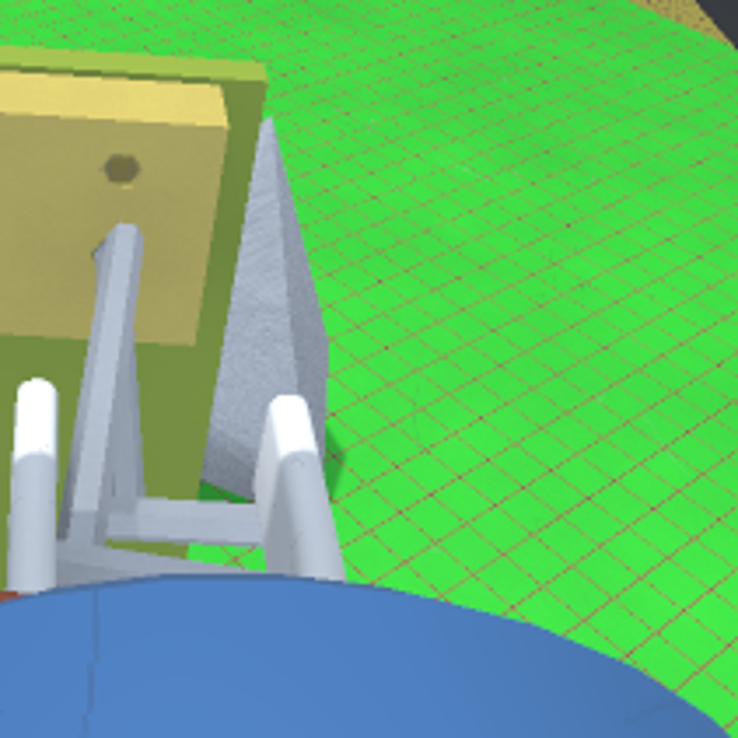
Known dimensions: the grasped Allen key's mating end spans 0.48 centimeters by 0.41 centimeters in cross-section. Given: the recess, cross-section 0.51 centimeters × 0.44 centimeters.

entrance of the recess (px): [121, 171]
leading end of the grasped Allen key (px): [126, 235]
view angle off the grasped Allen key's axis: 35 degrees
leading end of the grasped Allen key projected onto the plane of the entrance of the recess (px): [122, 180]
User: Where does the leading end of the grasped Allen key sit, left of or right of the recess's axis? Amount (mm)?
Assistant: 0 mm
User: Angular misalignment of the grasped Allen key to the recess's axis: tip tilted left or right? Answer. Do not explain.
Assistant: right
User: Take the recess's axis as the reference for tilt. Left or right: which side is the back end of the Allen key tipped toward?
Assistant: Left
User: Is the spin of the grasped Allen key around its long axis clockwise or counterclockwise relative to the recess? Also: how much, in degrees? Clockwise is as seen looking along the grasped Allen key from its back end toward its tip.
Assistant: Unclear from this view: probably between 10 degrees clockwise and 18 degrees counterclockwise. I'd look again from closer, or from another side.
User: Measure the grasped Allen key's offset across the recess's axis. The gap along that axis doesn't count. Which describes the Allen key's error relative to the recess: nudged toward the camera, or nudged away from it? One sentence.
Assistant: It's nudged away from the camera.
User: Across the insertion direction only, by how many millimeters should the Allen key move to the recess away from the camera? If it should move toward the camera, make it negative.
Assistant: -1 mm
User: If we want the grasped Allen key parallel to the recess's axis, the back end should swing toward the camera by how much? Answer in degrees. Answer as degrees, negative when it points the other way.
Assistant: -1
